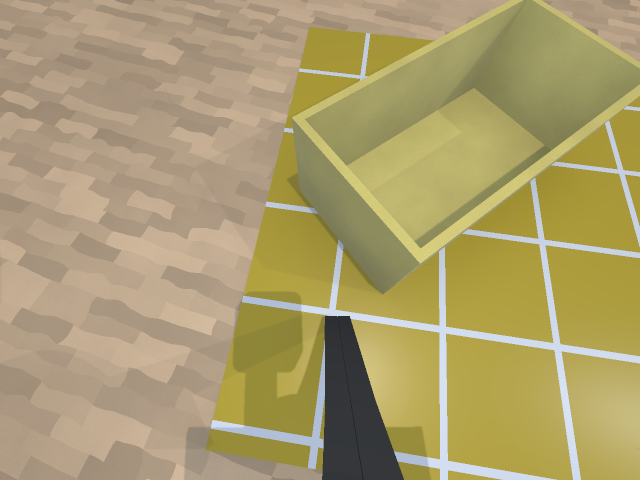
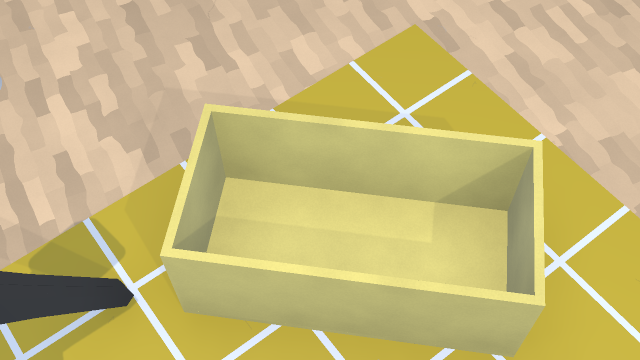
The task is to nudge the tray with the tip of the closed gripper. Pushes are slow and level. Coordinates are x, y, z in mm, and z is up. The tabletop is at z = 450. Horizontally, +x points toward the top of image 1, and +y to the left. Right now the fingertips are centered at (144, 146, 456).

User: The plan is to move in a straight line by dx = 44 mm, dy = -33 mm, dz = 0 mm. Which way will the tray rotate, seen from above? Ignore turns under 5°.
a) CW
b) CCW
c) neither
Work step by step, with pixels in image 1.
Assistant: The push goes from (337, 320) to (393, 238).
In image 1, it goes mostly up.
The center of mass is at (450, 149). Projected to the push's height, it's at (437, 168).
The push's line passes through the center of mass.
Pushing up, through the center of mass, slides it with almost no turn.
Answer: c
